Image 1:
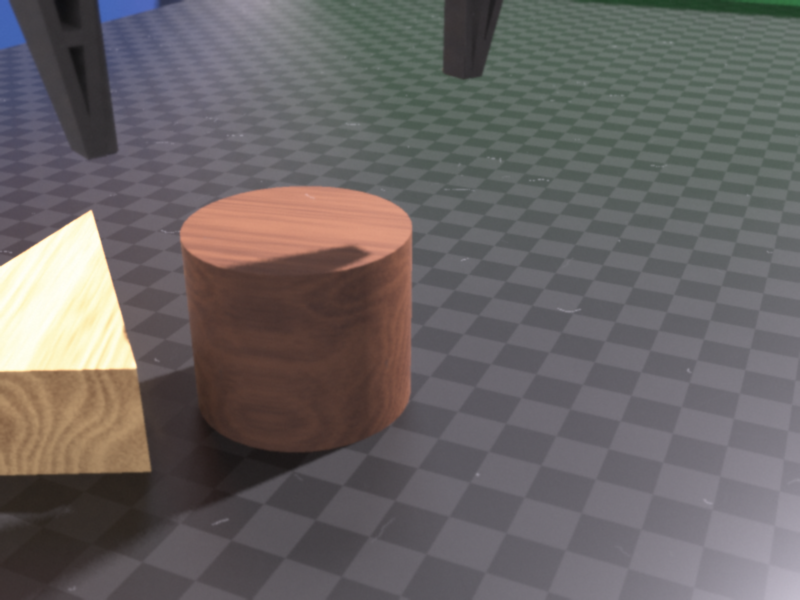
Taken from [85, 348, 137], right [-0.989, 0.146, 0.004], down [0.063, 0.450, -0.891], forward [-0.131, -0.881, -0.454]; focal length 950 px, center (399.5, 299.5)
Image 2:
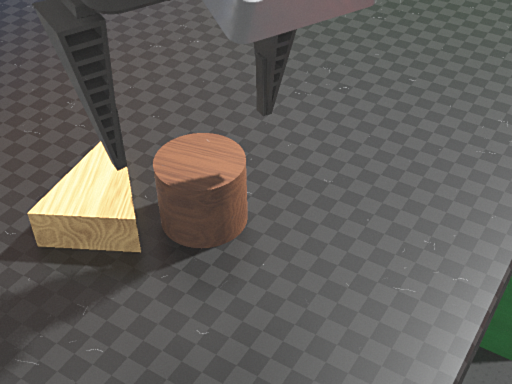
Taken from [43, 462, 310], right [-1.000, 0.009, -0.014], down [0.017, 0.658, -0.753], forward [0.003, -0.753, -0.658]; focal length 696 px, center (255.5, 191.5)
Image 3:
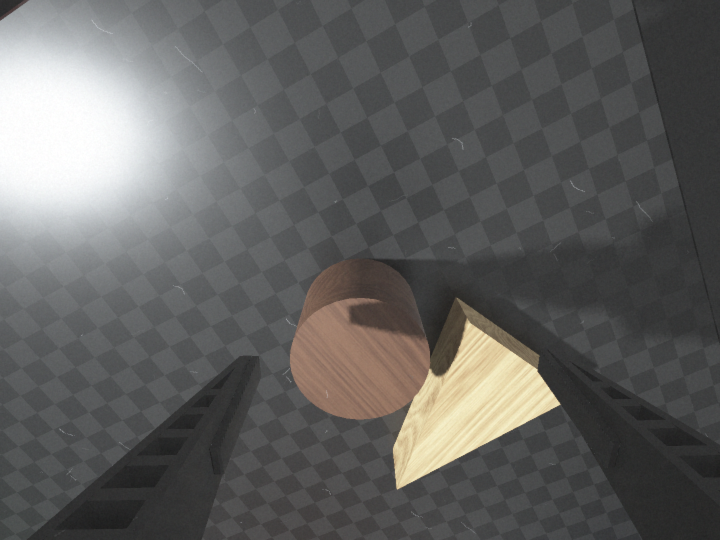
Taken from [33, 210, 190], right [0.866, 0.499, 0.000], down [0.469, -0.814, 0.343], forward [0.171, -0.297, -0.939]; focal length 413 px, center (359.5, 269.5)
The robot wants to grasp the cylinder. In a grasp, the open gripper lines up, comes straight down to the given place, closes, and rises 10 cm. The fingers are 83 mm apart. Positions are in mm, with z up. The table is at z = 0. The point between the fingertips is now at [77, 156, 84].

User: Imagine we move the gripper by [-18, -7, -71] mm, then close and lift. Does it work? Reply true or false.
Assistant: false

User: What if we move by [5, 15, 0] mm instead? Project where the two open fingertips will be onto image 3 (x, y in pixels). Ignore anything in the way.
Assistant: [298, 335] and [584, 329]

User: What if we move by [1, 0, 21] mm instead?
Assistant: [244, 414] and [574, 408]

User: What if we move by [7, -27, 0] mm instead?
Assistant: [246, 437] and [504, 432]

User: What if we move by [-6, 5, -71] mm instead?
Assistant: [288, 266] and [470, 261]

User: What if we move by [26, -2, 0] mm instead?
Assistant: [333, 405] and [600, 400]

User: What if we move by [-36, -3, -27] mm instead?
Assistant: [179, 285] and [417, 280]

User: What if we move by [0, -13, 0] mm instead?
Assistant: [241, 398] and [510, 393]
